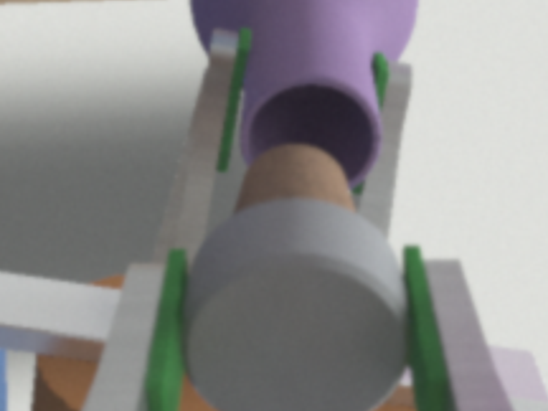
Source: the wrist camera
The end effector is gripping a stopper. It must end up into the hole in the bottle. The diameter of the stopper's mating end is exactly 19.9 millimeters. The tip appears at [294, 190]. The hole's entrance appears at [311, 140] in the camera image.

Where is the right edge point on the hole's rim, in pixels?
[373, 139]
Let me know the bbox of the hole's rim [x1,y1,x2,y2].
[248, 84, 373, 194]
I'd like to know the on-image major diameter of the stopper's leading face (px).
104
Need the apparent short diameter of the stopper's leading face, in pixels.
89
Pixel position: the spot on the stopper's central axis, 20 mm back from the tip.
[295, 268]
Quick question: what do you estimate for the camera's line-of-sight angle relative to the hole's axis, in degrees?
29
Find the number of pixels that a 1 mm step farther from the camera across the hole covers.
5.3
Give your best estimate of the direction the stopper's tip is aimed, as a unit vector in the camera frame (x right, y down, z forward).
[-0.03, -0.47, 0.88]
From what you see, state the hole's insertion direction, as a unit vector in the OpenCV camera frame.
[-0.03, -0.47, 0.88]
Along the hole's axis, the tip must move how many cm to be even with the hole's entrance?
1.36 cm
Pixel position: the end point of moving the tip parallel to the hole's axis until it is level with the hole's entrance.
[293, 147]
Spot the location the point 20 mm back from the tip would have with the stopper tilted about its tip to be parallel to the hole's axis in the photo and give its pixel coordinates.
[295, 268]
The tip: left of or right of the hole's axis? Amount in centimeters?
0.29 cm left
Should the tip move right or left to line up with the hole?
Right
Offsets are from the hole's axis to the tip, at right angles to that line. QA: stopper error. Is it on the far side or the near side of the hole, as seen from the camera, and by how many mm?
Far side, 1.1 mm
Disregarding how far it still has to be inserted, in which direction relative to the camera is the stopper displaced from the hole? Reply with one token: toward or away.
away
